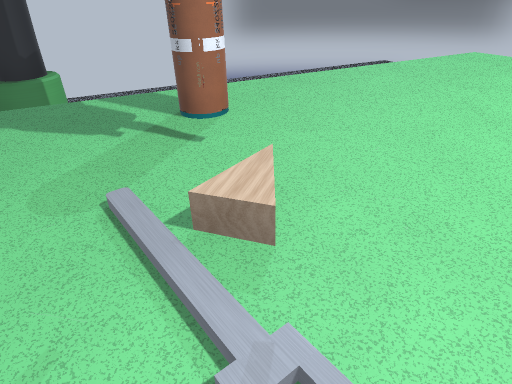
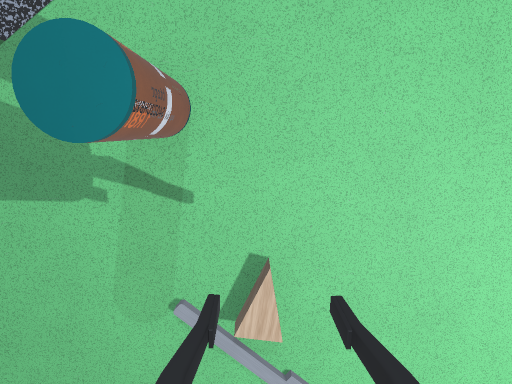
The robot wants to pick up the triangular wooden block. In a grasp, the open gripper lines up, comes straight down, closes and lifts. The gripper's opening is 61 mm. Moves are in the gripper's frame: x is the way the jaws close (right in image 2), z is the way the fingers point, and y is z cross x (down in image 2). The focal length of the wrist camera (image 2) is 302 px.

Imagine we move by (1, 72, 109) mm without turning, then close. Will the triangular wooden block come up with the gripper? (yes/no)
yes
